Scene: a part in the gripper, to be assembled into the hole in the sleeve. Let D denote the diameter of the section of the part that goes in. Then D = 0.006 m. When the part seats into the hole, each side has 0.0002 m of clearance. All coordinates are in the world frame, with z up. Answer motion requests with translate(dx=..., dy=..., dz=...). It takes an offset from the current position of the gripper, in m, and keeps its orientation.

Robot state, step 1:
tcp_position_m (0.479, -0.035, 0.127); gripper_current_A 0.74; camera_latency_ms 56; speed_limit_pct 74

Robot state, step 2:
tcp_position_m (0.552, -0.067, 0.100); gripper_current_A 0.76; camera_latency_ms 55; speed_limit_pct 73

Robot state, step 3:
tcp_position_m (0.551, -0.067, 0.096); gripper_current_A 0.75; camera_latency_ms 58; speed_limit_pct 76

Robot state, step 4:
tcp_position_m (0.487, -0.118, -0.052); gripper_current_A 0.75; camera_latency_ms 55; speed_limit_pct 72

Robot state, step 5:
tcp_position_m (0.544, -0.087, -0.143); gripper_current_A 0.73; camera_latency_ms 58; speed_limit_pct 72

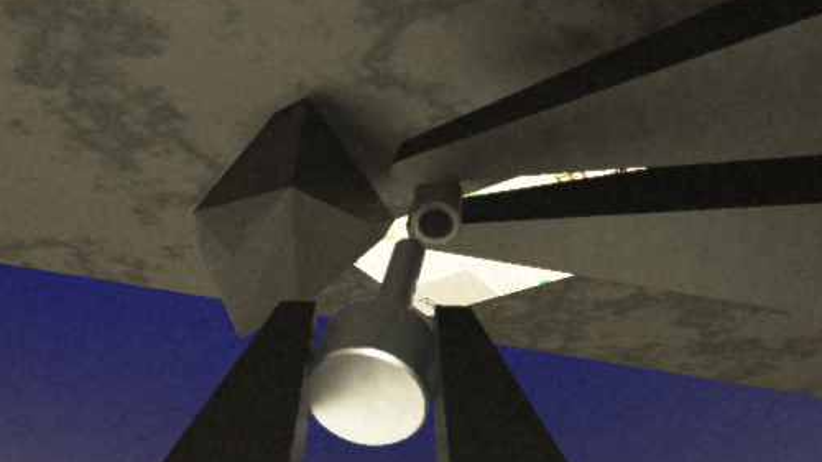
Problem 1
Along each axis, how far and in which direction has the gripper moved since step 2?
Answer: (-0.008, -0.020, -0.243)
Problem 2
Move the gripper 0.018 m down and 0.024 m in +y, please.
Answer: translate(dx=0.000, dy=0.024, dz=-0.018)
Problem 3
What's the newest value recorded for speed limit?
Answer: 72%
